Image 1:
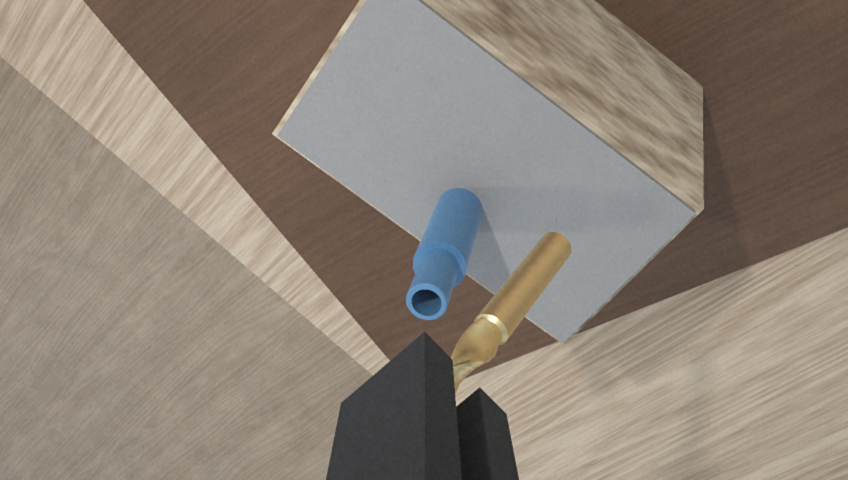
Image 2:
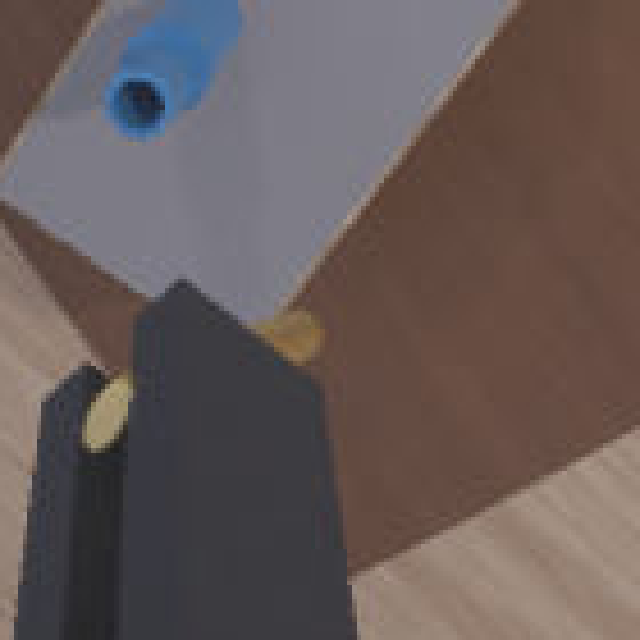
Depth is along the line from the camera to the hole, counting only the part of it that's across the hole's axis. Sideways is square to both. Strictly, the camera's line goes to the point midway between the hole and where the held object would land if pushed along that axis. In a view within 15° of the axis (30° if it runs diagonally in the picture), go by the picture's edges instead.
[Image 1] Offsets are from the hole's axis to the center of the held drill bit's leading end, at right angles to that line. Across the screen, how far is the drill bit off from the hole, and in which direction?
26.0 mm to the right
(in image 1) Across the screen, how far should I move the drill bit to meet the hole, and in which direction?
26.0 mm to the left
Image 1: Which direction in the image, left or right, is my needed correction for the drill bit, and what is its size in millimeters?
Left, 26.0 mm
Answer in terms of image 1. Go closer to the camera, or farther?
Farther.
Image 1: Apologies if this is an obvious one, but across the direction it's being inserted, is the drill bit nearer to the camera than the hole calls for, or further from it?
nearer
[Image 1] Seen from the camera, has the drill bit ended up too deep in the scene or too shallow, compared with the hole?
Too shallow
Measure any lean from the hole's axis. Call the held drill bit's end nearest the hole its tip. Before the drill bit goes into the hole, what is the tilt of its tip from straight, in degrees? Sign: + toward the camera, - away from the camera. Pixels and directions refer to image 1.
+11°
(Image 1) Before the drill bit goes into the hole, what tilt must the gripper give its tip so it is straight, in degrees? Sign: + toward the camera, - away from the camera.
-11°
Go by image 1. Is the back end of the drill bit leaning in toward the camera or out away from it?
away
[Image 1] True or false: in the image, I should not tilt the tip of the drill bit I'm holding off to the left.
False
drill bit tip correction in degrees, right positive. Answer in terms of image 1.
-18
